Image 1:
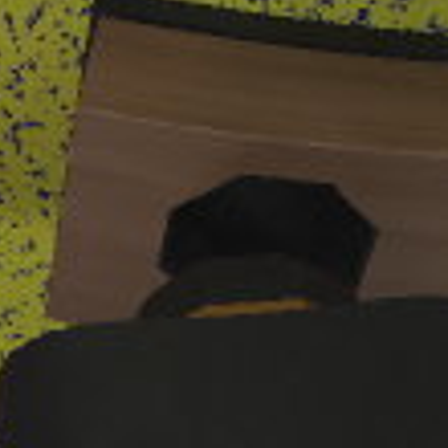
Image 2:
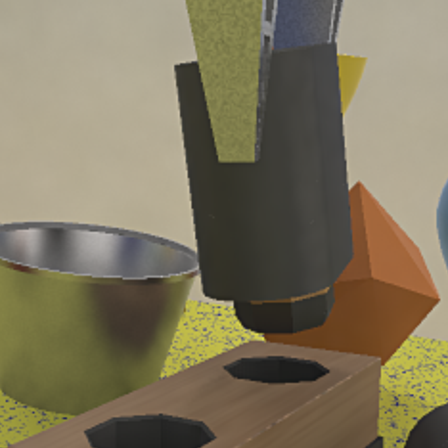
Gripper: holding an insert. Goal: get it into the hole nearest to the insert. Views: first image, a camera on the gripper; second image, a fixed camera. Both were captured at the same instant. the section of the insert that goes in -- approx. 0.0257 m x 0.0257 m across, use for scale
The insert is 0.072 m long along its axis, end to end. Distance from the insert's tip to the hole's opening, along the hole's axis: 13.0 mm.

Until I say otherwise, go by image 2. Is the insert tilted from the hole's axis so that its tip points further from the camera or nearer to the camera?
Further
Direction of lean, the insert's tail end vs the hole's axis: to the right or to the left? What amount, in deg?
7° left
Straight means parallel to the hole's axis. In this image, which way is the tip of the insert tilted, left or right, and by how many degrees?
Right, 7 degrees
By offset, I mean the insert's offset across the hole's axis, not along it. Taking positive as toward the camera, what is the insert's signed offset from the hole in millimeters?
-2.6 mm
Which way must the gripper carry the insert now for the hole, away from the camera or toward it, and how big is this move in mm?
Toward the camera, 2.6 mm.
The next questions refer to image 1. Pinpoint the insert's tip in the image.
x=244, y=308
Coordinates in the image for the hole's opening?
x=267, y=251
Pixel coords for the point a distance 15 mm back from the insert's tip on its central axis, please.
x=258, y=401
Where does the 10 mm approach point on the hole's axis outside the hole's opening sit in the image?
x=269, y=301
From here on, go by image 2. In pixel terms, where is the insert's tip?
x=286, y=321
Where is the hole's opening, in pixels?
x=276, y=369
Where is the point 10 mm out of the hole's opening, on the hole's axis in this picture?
x=277, y=334
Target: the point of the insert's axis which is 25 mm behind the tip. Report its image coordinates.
x=277, y=232
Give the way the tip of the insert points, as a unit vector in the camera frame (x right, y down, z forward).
[0.13, 0.96, 0.27]
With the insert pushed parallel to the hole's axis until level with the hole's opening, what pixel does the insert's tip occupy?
x=285, y=367
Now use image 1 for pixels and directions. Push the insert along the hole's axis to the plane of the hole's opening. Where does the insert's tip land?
x=243, y=243
